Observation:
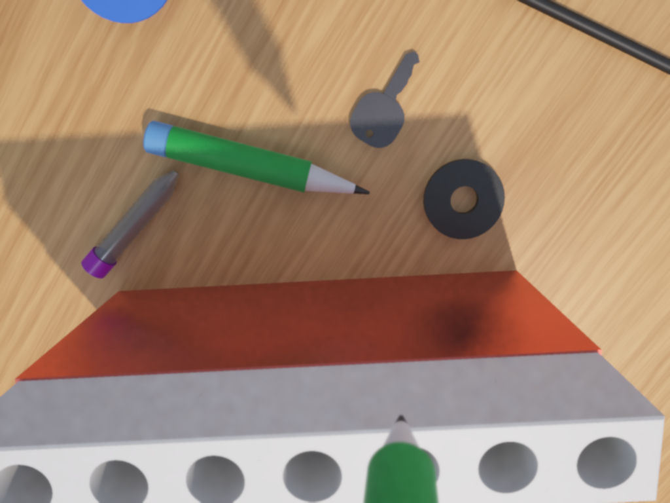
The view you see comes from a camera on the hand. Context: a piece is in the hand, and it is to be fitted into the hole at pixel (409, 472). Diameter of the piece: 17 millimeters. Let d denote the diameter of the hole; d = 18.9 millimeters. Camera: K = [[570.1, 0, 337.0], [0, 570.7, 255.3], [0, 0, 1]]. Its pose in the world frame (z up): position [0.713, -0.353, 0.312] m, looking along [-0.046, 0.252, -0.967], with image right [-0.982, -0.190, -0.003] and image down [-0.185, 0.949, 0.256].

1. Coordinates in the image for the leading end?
(401, 417)
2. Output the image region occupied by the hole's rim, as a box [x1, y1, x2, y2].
[380, 446, 439, 497]
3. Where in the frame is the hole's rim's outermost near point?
(404, 446)
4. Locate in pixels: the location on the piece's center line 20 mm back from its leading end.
(401, 448)
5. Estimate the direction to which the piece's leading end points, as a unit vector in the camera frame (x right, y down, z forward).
[0.11, -0.14, 0.98]
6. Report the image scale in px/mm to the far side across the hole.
2.8
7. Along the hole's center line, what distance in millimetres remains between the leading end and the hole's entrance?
0 mm
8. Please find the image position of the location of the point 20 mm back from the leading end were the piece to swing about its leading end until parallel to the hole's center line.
(409, 456)
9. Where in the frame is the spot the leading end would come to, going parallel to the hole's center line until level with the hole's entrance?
(401, 417)
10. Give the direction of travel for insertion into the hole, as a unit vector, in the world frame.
[0.00, 0.00, -1.00]
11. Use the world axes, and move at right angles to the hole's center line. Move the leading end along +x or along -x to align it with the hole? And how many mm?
-x, 7 mm
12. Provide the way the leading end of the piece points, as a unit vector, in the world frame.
[-0.13, 0.10, -0.99]
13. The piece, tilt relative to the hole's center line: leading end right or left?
right
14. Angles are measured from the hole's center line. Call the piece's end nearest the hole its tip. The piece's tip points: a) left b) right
b
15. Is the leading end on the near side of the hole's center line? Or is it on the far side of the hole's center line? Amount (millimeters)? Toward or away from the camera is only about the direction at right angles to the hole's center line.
near side, 20 mm
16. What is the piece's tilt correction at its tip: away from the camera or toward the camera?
The tip needs 8° toward the camera.
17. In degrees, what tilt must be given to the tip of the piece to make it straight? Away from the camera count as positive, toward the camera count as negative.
-8°
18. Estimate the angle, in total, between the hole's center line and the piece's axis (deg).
9 degrees
